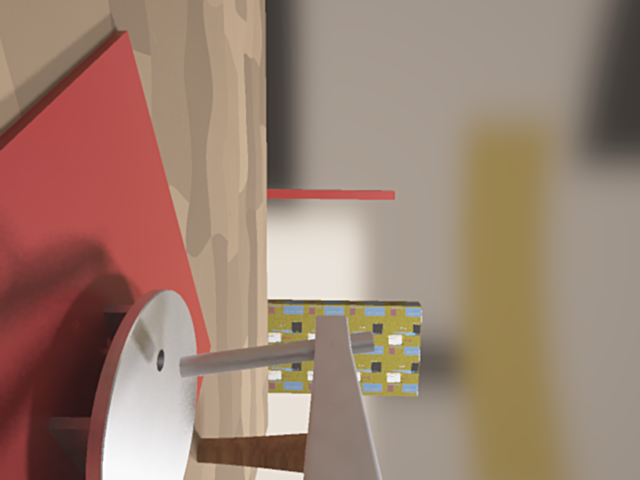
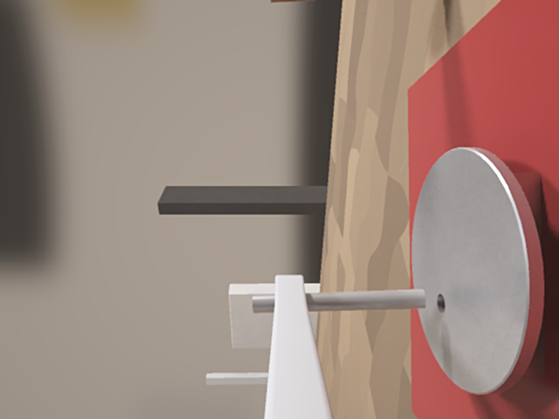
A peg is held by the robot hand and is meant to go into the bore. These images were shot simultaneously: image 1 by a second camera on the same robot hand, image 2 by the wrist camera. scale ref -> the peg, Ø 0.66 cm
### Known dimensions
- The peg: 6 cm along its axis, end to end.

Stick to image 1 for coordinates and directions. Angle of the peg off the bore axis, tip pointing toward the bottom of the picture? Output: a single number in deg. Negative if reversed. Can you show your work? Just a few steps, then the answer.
Tip at x=182, y=367
50 mm back along its center line: x=341, y=345
If it were straight, that would be at x=343, y=370
The difference has a component of 25.0 px toward the top of the picture
At about 3.3 px/mm, that's 25.0 / 3.3 = 7.6 mm
Its back end leans asin(7.6 / 50) = 9° that way, so its tip points toward the bottom of the picture
=> 9
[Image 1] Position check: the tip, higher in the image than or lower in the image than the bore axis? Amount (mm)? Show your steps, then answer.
Tip at x=182, y=367, bore at x=160, y=360
Gap along the axis ≈ 6.5 mm
Pushed straight in, it lands at x=161, y=366
Its miss has a component of 6.5 px toward the bottom of the picture
Scale that way ≈ 3.36 px/mm
Offset = 6.5 / 3.36 = 1.9 mm
=> 1.9 mm lower
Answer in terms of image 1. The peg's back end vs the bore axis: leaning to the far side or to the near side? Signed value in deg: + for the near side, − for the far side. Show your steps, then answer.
If it were straight, the peg would be seen about 73° from end-on
It's seen about 75° from end-on
Its back end leans 75 - 73 = 2° to the far side, so its tip points to the near side
=> -2
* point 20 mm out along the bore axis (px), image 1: x=225, y=361
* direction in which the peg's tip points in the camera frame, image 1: [-0.99, 0.12, -0.06]
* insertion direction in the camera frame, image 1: [-1.00, -0.01, 0.02]
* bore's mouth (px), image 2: x=441, y=303
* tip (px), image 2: x=423, y=298
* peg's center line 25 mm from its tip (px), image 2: x=350, y=301
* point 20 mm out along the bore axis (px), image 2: x=384, y=304
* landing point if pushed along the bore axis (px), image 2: x=442, y=298
